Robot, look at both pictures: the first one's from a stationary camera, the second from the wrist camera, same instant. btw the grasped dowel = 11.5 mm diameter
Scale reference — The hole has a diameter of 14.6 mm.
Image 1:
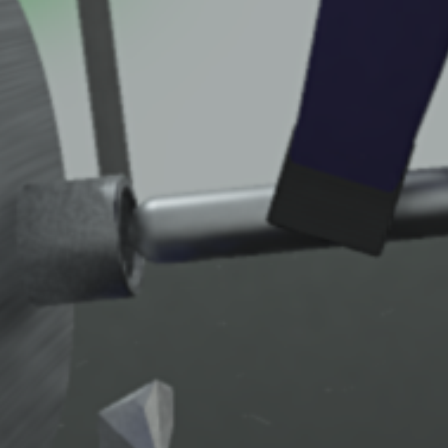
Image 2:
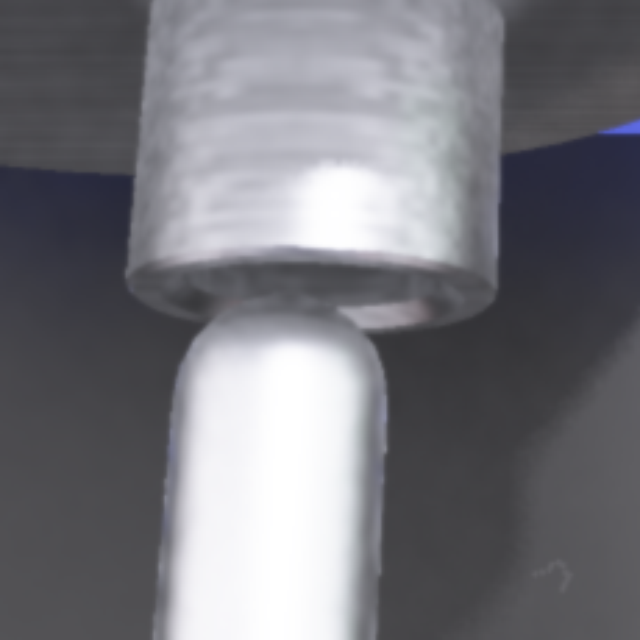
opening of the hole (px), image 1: [130, 235]
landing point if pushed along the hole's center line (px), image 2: [287, 295]
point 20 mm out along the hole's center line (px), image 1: [251, 223]

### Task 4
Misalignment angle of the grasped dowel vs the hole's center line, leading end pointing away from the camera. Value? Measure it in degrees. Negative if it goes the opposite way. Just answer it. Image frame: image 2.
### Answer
0
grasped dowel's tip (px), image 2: [287, 297]
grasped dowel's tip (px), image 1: [129, 233]
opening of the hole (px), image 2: [312, 297]
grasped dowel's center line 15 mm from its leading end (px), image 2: [269, 580]
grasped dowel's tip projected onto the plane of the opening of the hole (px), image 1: [128, 233]
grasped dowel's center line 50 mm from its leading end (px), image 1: [432, 202]

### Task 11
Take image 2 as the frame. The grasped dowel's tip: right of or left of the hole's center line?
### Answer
left

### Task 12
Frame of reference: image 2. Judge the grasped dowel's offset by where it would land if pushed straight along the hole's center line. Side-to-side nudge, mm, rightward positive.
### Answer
1.4 mm
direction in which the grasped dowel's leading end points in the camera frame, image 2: [0.00, -0.92, 0.39]
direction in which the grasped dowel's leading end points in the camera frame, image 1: [-0.99, 0.10, 0.03]
